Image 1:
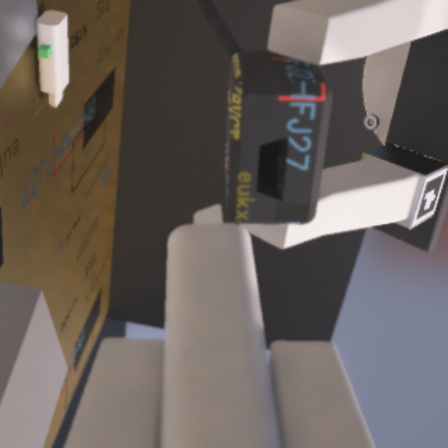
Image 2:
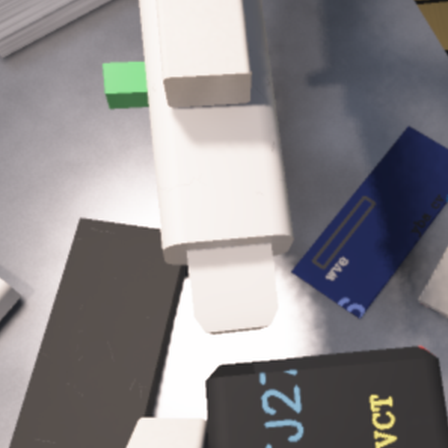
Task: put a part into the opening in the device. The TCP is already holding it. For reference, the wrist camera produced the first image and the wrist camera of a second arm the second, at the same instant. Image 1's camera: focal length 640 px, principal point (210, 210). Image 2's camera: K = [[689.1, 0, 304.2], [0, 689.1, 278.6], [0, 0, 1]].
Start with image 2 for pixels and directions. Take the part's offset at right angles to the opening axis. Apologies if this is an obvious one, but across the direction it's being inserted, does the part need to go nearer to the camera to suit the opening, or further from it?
nearer

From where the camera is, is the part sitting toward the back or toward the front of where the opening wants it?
back

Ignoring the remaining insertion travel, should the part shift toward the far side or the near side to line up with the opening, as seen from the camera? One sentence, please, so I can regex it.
It should shift toward the near side.

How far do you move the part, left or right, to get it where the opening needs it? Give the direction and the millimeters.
9 mm right

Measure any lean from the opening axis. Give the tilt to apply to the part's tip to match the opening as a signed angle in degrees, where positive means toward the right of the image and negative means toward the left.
-2°

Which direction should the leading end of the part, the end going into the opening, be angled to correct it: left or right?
left

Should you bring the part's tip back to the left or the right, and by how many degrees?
The left, 2°

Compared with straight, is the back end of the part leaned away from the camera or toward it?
Toward the camera

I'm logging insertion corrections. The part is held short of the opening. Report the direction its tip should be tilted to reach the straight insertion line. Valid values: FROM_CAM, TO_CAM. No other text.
TO_CAM
